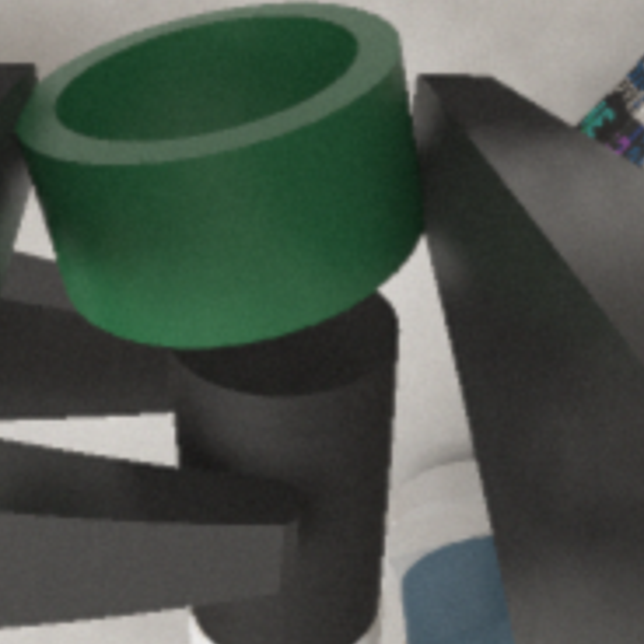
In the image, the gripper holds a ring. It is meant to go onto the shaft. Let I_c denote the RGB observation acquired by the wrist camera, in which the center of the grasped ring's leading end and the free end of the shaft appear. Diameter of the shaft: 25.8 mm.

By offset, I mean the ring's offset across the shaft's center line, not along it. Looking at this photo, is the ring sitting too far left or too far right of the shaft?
It's sitting too far left.
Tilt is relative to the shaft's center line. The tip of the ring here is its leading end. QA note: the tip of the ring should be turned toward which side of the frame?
Left
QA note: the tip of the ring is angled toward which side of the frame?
Right
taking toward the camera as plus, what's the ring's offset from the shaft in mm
+7 mm
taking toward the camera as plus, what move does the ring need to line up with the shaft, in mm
-7 mm
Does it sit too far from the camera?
No.
